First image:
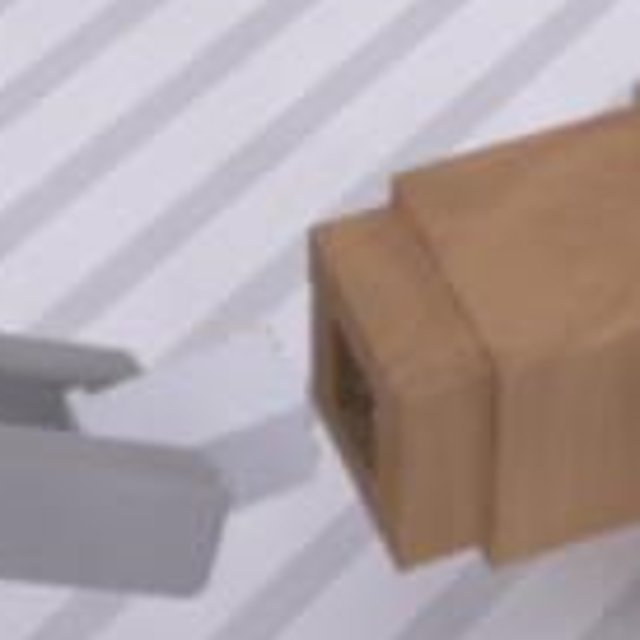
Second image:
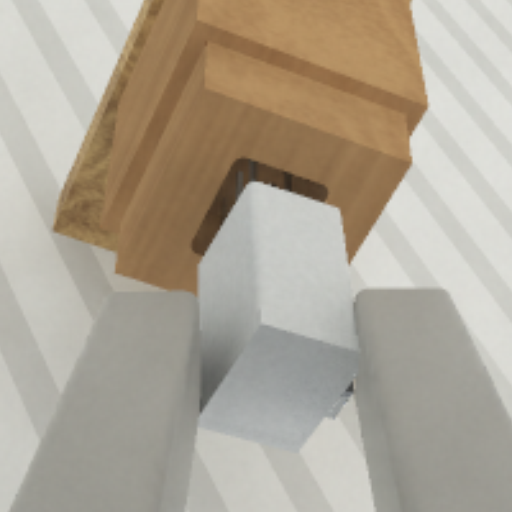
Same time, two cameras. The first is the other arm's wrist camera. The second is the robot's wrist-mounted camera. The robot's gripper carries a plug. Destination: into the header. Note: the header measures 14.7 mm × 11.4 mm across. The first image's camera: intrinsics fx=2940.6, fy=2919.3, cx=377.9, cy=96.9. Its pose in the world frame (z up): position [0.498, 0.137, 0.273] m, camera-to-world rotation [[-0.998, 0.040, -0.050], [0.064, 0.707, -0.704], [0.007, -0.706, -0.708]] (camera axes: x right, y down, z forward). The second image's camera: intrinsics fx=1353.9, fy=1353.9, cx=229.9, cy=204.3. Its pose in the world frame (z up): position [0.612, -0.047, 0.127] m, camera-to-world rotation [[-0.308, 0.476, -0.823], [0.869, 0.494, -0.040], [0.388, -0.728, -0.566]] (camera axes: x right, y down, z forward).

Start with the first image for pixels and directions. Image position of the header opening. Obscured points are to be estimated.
(353, 401)
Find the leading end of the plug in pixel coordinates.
(291, 402)
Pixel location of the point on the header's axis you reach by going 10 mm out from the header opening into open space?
(260, 430)
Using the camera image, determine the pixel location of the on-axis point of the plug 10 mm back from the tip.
(199, 439)
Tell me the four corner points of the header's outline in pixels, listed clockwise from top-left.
(332, 314), (375, 396), (374, 487), (333, 406)
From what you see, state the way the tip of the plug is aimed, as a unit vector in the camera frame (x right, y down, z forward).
[0.89, -0.34, 0.28]
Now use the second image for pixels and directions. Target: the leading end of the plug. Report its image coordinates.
(268, 238)
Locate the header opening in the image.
(258, 219)
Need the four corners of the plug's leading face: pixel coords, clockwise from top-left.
(250, 177), (344, 208), (284, 295), (195, 268)
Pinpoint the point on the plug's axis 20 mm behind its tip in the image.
(279, 381)
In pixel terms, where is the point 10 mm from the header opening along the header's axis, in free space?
(258, 278)
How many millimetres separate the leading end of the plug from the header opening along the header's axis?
6.6 mm
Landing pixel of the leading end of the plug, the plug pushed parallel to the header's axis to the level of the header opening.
(267, 201)
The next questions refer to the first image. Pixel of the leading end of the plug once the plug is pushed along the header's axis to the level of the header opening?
(353, 383)
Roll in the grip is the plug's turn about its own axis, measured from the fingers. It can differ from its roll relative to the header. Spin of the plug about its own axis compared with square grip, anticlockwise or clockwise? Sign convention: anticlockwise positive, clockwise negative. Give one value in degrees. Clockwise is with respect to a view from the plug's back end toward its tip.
-26
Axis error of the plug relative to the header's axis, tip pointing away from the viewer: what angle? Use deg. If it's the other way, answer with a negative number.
0
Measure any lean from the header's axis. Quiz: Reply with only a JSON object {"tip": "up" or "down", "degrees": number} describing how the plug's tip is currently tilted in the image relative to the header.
{"tip": "up", "degrees": 5}
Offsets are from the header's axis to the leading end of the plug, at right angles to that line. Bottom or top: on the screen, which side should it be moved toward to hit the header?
bottom
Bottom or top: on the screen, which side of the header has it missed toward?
top
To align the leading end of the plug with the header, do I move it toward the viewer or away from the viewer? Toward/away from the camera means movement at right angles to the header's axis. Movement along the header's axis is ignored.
Away
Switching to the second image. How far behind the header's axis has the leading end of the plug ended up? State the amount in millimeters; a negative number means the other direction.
-2.6
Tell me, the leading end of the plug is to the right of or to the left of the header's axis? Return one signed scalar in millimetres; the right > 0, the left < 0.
1.0
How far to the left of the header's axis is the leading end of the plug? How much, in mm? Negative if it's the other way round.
-1.0
